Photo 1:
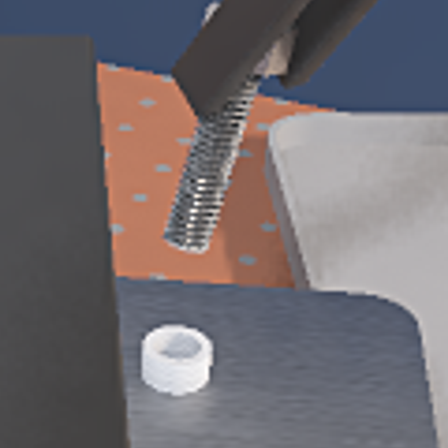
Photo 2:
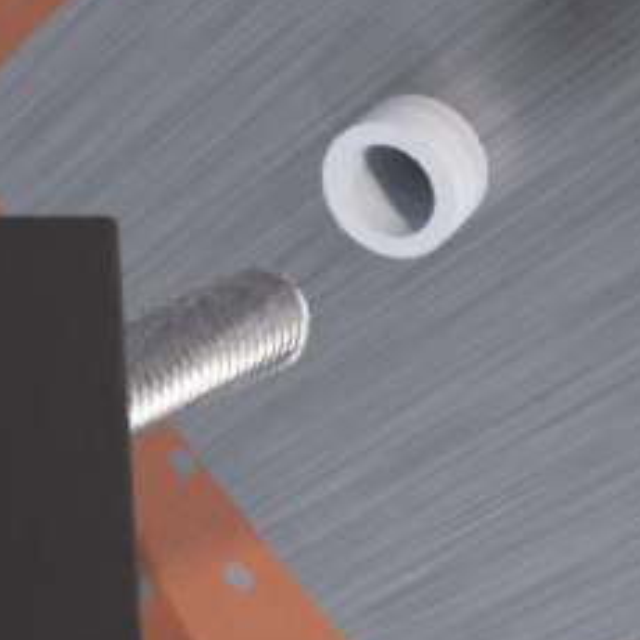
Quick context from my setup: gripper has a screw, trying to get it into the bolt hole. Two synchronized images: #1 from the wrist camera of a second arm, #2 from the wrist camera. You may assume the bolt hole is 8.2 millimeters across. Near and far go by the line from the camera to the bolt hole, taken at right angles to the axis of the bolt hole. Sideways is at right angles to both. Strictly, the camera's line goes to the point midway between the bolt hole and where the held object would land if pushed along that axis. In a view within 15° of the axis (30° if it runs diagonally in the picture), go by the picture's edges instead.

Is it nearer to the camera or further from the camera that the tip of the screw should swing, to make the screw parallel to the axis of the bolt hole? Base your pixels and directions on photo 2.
Nearer
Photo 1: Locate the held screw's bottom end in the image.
(185, 243)
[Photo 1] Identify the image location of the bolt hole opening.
(177, 345)
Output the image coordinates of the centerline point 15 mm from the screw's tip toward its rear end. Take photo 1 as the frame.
(211, 158)
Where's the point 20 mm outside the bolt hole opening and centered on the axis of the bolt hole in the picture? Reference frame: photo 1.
(186, 246)
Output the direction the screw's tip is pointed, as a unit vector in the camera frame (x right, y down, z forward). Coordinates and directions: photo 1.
[-0.24, 0.87, 0.43]
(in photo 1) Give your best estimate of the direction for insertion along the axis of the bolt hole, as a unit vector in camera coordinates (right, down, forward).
[-0.02, 0.80, 0.60]
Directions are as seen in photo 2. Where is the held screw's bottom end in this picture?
(263, 318)
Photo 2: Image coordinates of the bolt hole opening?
(388, 191)
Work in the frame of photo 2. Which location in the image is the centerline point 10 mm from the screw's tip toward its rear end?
(196, 345)
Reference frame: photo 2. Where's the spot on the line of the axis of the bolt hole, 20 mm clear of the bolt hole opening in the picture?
(266, 303)
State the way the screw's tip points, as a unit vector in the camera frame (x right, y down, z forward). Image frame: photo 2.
[0.56, -0.20, 0.81]
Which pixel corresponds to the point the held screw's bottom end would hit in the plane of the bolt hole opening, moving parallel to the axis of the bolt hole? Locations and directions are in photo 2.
(391, 199)
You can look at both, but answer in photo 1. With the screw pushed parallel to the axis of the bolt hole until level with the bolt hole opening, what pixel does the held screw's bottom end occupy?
(176, 348)
